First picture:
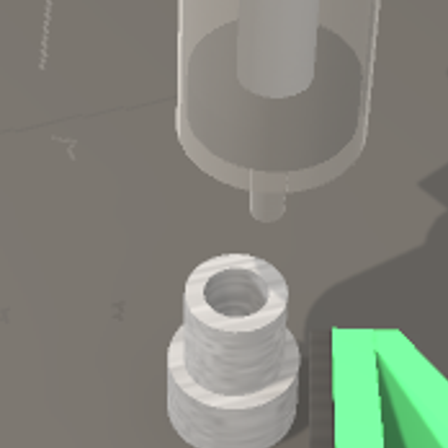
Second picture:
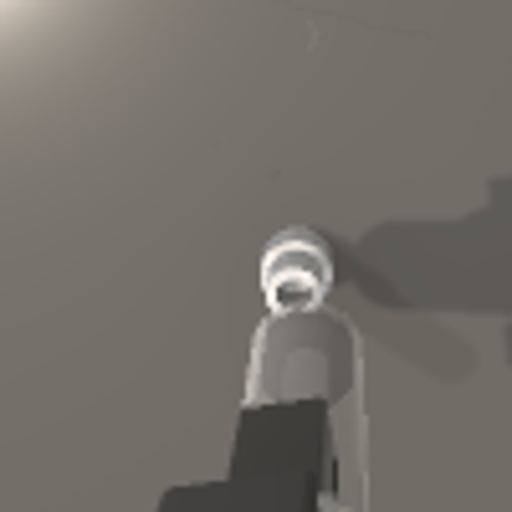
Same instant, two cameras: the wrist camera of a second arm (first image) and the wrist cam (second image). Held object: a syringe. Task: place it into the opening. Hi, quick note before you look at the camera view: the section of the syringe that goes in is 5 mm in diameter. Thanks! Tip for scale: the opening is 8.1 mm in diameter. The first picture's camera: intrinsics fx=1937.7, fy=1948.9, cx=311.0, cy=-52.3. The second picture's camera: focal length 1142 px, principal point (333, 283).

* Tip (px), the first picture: (267, 210)
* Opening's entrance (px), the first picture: (236, 292)
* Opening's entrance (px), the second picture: (294, 295)
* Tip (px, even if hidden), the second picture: (308, 321)
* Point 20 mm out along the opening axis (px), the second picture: (290, 333)
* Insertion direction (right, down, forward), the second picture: [0.01, -0.38, 0.92]
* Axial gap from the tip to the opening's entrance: 12.8 mm
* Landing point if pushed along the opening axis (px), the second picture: (310, 297)
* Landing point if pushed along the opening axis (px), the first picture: (263, 284)
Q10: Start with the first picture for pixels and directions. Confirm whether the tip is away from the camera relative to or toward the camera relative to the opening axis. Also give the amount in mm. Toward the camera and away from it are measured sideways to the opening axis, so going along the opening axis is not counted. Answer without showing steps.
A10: Away, 1.5 mm
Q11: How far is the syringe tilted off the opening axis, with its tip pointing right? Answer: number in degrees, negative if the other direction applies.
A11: 0
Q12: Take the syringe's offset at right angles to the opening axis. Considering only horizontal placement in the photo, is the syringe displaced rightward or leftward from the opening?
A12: It's displaced rightward.
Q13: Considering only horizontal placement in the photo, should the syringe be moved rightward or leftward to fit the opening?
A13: It should be moved leftward.
